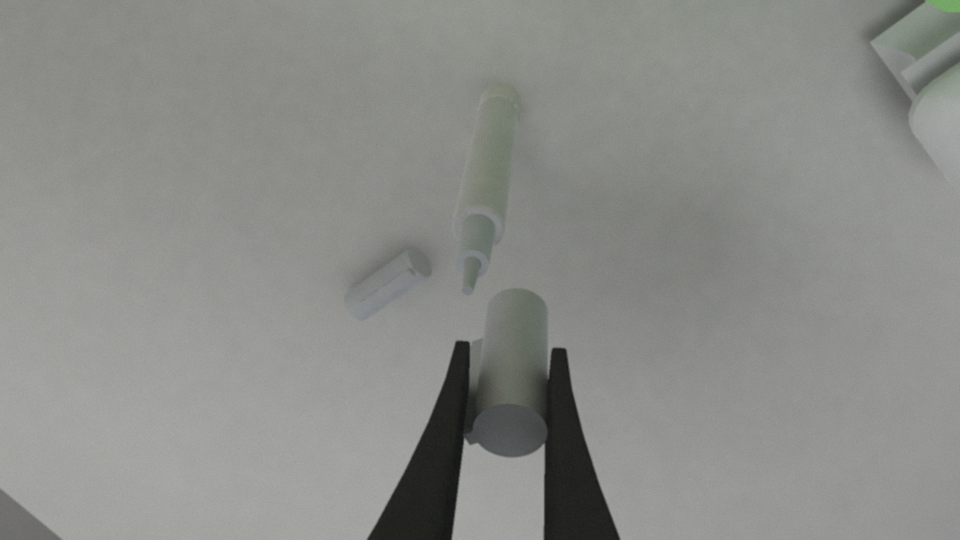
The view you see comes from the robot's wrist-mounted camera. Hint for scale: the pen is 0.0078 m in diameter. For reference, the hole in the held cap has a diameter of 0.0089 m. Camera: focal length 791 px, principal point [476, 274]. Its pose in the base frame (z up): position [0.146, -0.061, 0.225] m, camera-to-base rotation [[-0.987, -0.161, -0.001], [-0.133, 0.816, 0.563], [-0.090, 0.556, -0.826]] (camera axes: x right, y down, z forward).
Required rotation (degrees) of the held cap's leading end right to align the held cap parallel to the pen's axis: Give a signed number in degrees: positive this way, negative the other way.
1

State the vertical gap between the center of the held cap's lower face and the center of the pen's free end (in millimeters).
6.8 mm

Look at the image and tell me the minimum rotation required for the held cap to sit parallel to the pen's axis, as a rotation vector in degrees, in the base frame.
[0, 1, 0]

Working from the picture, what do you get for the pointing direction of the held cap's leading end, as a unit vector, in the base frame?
[0.01, 0.00, -1.00]

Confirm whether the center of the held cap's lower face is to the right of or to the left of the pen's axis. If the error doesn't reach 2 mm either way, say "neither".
right

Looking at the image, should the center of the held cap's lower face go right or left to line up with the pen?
left

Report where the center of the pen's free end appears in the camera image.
[467, 290]

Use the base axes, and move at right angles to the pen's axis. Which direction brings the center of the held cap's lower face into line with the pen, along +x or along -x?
+x

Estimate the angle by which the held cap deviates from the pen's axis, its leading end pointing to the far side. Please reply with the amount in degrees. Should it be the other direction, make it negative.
0

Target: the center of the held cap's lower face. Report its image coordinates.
[517, 312]

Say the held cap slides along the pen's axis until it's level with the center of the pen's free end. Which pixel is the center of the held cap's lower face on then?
[518, 292]

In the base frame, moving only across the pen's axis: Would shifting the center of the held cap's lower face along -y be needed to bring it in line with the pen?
no

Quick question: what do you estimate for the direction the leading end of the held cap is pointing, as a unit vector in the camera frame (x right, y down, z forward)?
[0.08, -0.56, 0.83]

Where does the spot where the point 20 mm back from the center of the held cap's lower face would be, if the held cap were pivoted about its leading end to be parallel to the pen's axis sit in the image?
[511, 383]

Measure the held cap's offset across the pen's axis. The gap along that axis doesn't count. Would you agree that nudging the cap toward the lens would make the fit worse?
Yes

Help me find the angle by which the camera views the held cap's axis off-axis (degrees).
37 degrees
